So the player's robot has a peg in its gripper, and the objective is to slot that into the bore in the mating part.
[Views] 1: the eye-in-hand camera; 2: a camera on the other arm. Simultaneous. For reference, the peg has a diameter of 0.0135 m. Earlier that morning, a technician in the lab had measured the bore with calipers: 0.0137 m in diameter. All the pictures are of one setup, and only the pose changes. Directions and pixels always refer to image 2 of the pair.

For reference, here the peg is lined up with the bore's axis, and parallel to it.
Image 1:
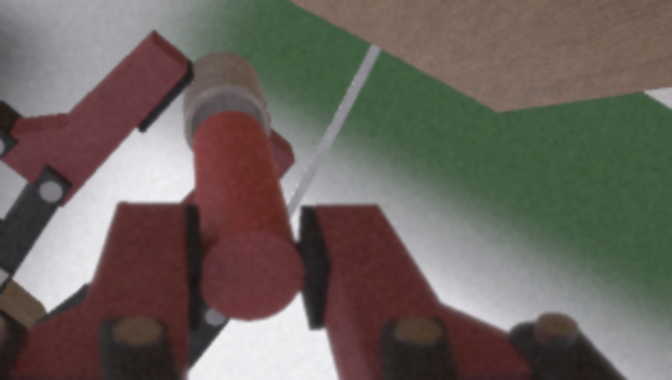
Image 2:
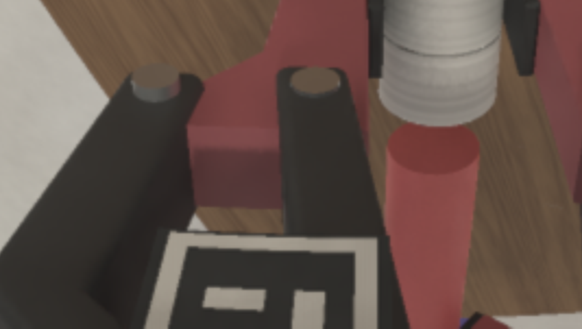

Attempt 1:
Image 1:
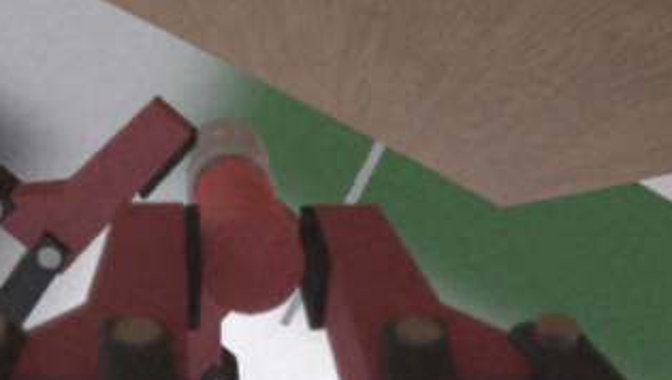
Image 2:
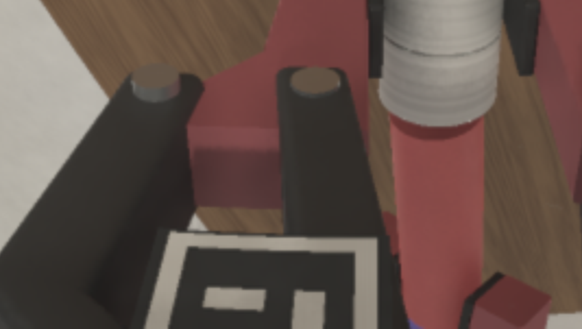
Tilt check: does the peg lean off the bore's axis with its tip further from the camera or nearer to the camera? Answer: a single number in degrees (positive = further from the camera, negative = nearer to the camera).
-5.6

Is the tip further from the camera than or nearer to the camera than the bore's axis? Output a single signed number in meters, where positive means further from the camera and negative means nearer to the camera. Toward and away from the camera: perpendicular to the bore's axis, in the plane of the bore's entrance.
0.0001

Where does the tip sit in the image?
[436, 108]

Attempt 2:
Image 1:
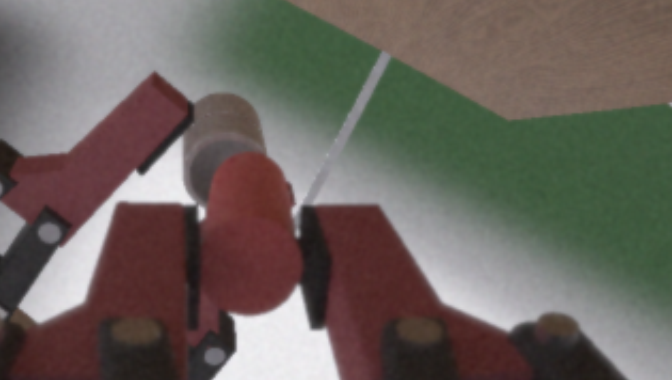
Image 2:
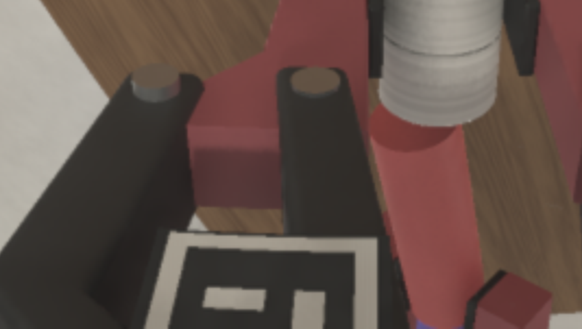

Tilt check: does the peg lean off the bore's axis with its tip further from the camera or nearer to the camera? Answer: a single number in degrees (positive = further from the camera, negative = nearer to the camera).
-7.1

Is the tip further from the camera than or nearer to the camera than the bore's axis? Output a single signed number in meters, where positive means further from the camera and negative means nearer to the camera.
0.0021

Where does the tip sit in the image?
[413, 119]

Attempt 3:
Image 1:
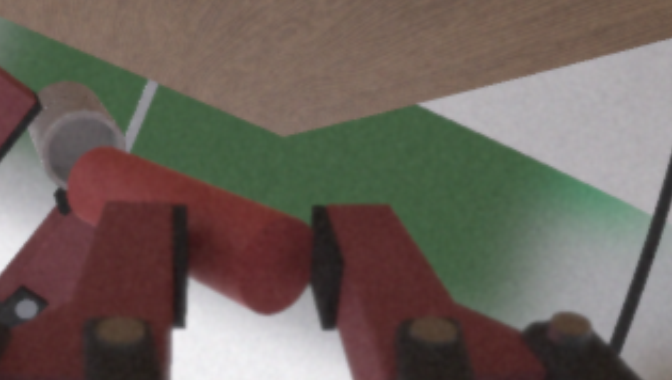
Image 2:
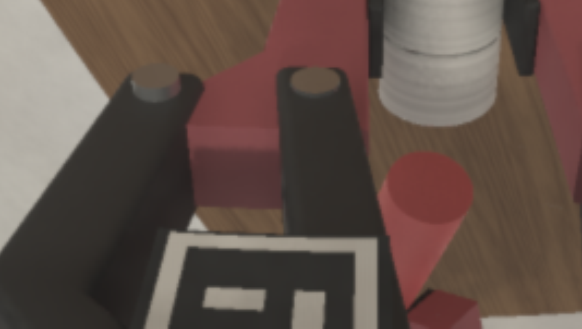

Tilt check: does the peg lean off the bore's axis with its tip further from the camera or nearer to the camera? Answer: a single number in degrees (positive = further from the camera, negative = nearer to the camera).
-14.3

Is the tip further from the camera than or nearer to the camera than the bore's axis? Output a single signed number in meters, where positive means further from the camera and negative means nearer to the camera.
0.0001

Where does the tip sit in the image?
[430, 186]

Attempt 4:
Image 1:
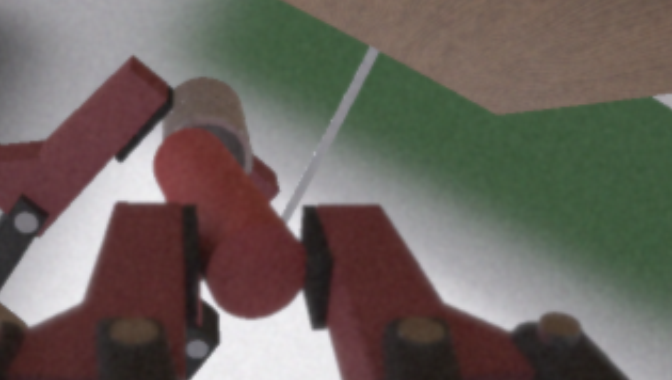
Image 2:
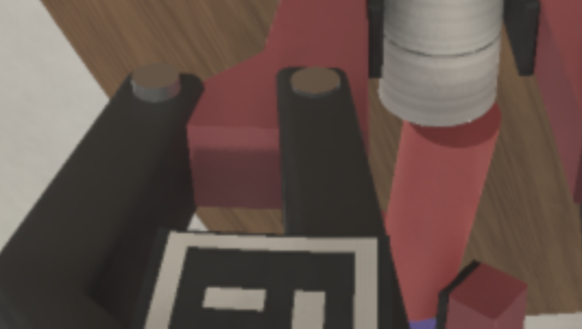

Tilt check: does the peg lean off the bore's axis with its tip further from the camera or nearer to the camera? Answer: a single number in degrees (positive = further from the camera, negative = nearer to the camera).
-9.5

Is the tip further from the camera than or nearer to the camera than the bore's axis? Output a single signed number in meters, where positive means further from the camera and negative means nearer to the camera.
-0.0017

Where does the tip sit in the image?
[453, 112]

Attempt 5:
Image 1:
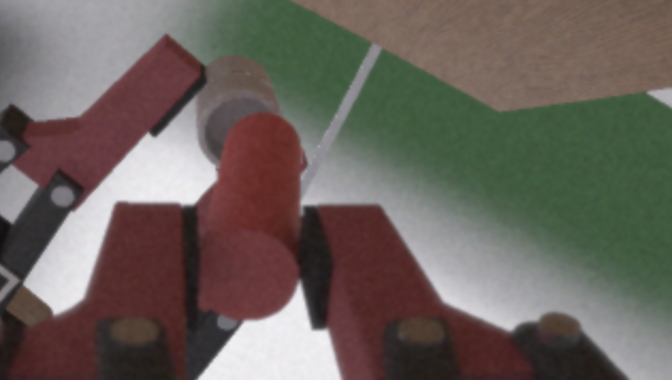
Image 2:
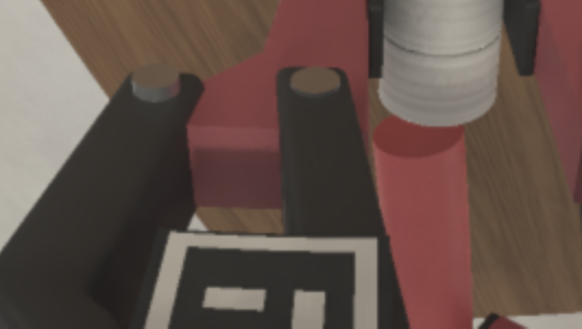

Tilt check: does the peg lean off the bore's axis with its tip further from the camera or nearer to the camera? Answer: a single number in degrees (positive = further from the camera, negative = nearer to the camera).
4.2

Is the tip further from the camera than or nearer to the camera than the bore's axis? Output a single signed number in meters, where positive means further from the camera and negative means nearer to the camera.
0.0020

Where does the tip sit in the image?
[417, 132]
